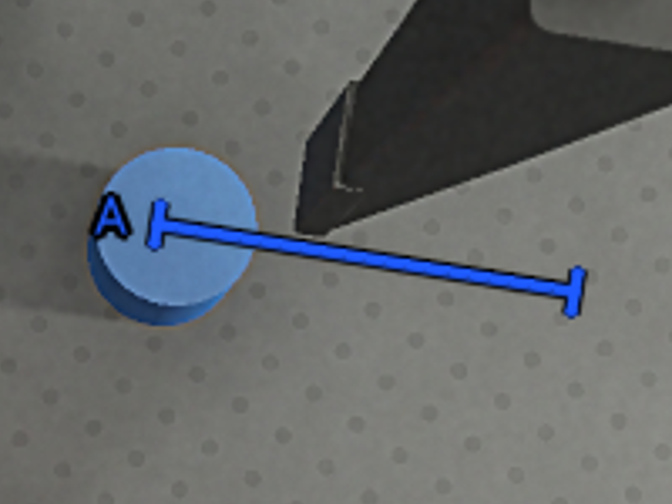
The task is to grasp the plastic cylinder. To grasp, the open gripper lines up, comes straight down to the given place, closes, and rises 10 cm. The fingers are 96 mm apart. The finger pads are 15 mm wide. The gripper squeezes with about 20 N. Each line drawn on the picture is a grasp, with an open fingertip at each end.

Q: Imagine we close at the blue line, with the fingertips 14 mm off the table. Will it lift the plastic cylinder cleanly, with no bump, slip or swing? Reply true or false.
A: false
